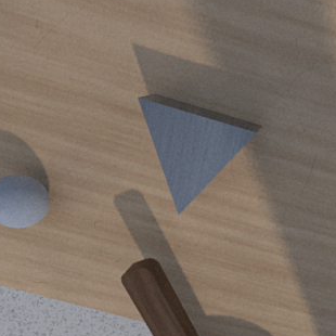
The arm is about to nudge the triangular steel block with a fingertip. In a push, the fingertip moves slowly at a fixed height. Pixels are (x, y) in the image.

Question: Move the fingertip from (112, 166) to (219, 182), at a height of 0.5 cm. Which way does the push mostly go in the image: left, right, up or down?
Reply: right

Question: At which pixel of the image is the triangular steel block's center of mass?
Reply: (197, 146)

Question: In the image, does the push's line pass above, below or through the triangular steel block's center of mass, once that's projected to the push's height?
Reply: Below it

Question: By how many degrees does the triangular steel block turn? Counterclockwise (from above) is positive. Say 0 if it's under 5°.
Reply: 57
